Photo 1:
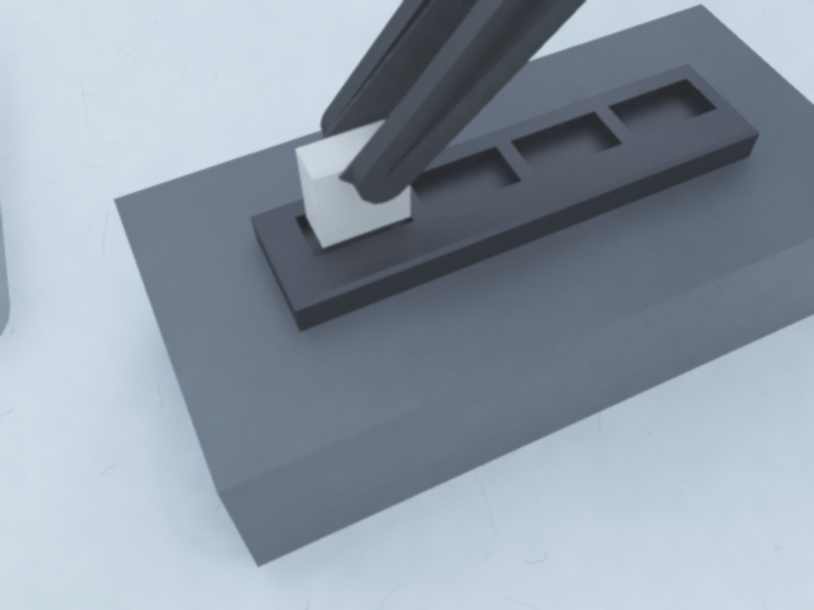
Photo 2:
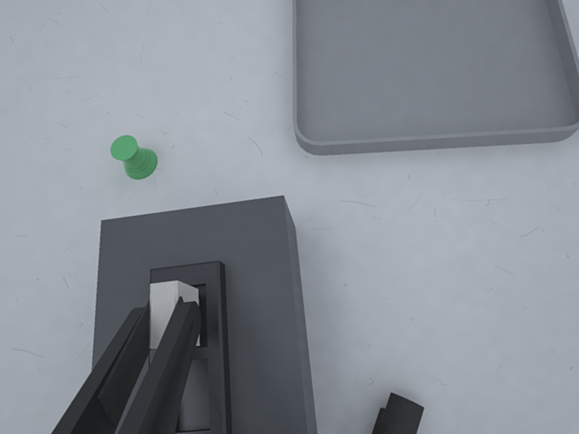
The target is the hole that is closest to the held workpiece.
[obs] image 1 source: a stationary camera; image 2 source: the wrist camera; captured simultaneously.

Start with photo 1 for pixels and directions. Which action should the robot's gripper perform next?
It's lined up and straight, so push it straight in.
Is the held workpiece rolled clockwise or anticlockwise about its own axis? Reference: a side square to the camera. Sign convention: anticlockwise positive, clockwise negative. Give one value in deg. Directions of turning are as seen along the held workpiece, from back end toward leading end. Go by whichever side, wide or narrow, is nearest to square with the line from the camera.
+19.4
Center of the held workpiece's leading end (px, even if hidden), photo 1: [358, 219]
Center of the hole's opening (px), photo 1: [354, 219]
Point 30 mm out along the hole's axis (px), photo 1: [344, 130]
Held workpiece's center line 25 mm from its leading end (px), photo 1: [352, 145]
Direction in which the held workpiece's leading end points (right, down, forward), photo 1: [0.01, 0.57, 0.82]
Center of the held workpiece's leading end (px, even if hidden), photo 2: [187, 318]
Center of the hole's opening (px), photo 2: [190, 316]
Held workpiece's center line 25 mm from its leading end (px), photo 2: [162, 313]
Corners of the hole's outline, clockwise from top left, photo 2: [174, 287], [205, 283], [207, 347], [174, 350]
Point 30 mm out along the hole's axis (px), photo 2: [160, 309]
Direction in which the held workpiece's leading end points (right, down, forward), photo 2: [0.12, 0.31, 0.94]
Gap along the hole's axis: 0.8 mm
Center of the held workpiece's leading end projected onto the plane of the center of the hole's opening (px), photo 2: [188, 318]
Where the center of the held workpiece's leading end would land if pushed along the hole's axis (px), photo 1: [358, 221]
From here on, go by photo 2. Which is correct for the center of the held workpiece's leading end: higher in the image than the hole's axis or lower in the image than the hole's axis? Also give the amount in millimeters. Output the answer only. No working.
Lower, 1.1 mm
